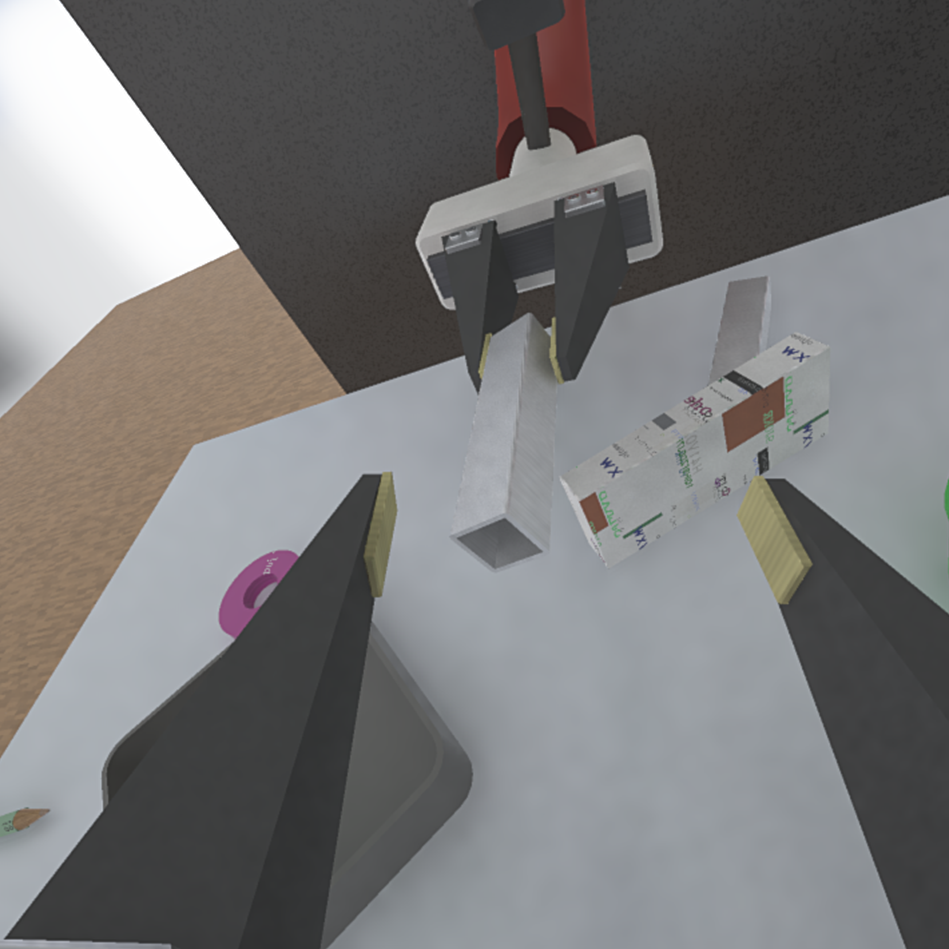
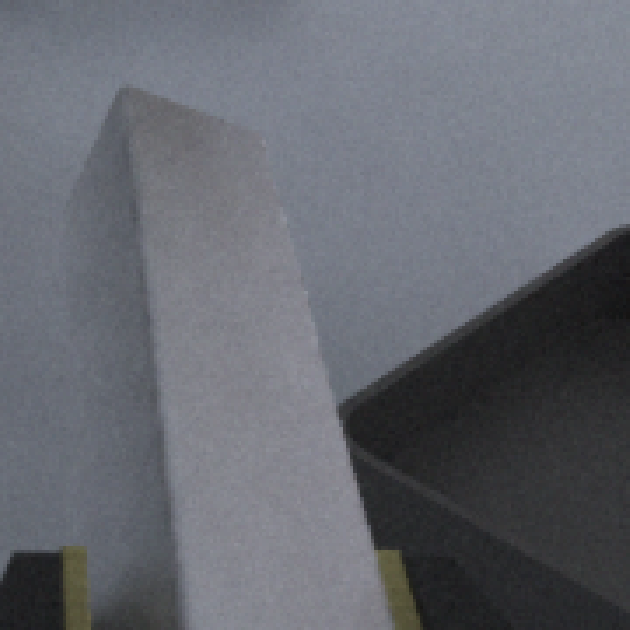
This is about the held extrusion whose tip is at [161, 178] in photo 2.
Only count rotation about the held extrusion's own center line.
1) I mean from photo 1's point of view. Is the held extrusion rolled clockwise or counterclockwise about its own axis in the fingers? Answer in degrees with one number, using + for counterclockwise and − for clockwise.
20
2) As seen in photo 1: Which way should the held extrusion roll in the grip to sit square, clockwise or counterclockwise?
clockwise
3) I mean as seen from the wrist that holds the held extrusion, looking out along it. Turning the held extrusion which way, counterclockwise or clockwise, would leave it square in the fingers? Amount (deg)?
counterclockwise, 20 degrees
